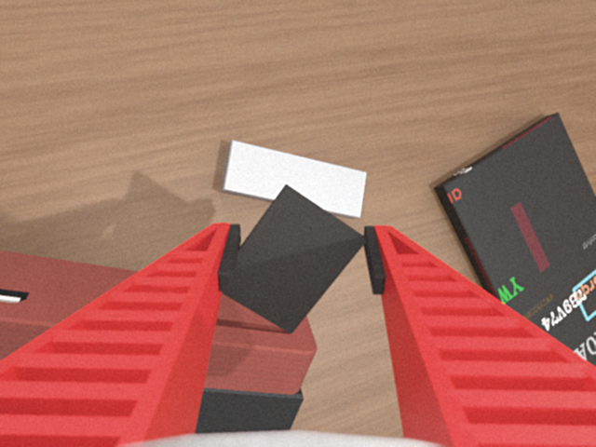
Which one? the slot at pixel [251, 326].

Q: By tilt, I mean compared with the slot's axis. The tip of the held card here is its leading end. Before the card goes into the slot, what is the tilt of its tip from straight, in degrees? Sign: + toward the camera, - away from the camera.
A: +8°
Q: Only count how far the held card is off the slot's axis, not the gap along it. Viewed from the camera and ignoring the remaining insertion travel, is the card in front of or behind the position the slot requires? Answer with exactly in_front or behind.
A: in_front
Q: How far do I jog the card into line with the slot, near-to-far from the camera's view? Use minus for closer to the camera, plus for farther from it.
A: +21 mm
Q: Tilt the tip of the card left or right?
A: Right
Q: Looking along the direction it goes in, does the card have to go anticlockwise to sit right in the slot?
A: Yes
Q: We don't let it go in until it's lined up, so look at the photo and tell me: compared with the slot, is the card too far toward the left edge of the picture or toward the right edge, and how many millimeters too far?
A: Toward the left edge, 1 mm
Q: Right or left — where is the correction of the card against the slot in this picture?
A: Right
